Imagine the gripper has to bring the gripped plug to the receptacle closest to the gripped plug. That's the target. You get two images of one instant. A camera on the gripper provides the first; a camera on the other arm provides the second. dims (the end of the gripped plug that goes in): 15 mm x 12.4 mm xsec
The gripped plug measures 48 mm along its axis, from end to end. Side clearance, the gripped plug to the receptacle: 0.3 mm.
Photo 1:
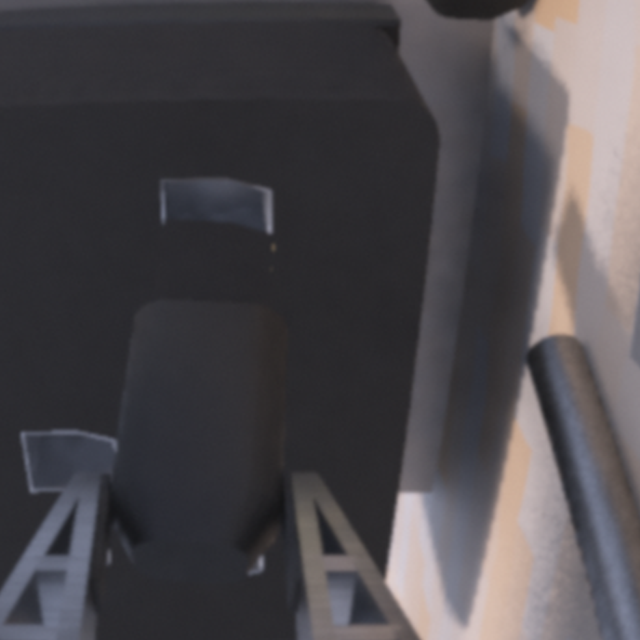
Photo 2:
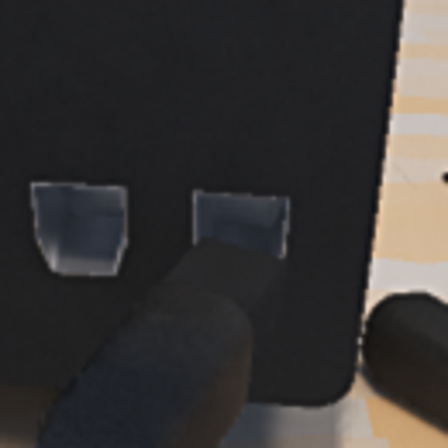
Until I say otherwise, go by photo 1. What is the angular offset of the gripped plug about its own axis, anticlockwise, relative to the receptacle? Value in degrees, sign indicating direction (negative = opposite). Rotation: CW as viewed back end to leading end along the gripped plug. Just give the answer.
-1
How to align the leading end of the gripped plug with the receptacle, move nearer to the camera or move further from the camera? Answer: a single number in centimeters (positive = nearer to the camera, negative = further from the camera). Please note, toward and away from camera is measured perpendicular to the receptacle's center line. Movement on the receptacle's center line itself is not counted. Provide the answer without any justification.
-0.11
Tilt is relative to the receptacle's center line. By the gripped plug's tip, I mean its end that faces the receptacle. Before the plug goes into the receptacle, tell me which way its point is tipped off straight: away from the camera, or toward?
Toward
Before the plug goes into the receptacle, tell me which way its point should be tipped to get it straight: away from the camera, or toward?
Away
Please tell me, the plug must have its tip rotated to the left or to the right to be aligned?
To the left.
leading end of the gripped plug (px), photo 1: [218, 251]
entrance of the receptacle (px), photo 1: [216, 219]
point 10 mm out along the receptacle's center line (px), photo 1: [218, 251]
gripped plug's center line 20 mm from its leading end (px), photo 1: [208, 364]
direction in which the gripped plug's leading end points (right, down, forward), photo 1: [0.08, -0.83, 0.55]
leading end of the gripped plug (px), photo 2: [241, 292]
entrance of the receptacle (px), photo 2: [239, 240]
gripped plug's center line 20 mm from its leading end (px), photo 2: [181, 370]
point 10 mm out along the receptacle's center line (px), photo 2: [233, 282]
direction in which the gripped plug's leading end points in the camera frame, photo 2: [0.40, -0.61, 0.68]
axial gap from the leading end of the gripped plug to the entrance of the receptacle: 1.20 cm
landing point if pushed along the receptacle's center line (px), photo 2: [246, 241]
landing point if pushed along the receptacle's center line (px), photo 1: [217, 212]
